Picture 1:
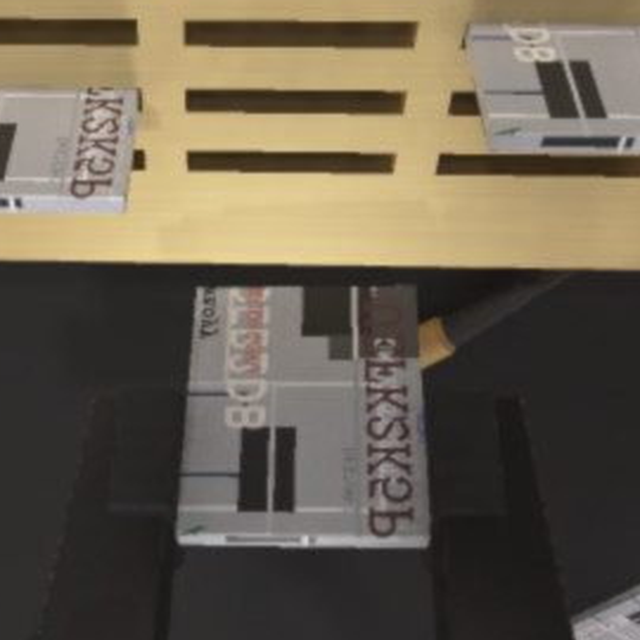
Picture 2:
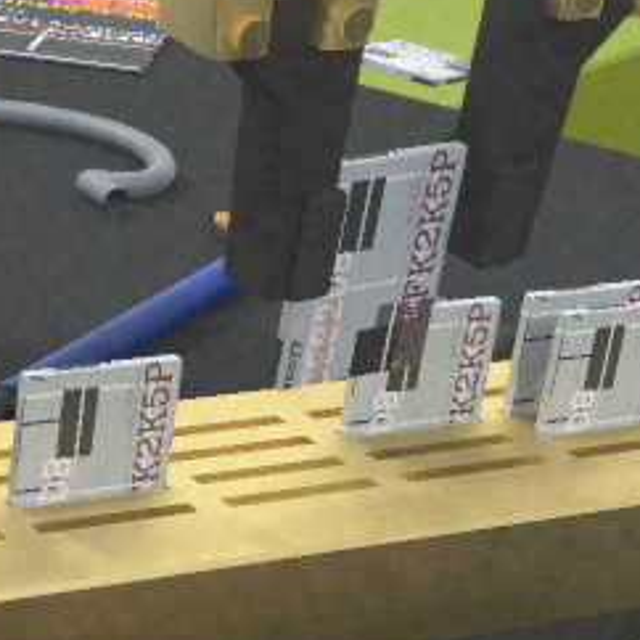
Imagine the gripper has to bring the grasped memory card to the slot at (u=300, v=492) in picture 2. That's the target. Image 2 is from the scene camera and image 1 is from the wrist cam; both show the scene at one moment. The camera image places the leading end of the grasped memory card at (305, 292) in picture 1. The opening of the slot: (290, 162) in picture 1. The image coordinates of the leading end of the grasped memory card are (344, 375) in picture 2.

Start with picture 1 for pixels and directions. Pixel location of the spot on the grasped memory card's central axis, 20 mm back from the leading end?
(303, 439)

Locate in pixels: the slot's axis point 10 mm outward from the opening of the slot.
(292, 215)

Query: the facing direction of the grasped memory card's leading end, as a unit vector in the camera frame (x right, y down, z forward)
[0.06, -0.86, 0.51]

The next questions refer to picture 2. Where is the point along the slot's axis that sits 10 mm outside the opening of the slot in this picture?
(311, 426)

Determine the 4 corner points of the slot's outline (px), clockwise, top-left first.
(218, 498), (368, 477), (380, 486), (230, 507)

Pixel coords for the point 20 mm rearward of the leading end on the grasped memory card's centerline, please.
(372, 239)

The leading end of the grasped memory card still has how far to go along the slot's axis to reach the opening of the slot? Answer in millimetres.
19 mm

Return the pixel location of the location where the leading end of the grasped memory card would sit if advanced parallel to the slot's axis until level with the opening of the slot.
(323, 501)

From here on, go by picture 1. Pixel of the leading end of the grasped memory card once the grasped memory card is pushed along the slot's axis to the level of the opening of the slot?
(301, 187)

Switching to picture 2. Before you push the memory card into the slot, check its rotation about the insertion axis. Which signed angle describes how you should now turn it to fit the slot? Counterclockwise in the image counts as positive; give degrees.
-3.7°

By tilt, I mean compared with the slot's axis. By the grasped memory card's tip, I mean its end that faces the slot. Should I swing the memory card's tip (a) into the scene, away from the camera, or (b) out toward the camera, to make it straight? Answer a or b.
b

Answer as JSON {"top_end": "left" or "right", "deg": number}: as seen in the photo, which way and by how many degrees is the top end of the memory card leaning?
{"top_end": "right", "deg": 1.8}

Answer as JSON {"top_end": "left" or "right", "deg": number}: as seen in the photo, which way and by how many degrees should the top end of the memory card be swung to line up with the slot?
{"top_end": "left", "deg": 1.8}

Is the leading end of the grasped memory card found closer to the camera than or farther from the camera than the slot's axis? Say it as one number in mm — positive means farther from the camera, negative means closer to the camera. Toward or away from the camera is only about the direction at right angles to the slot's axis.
-2
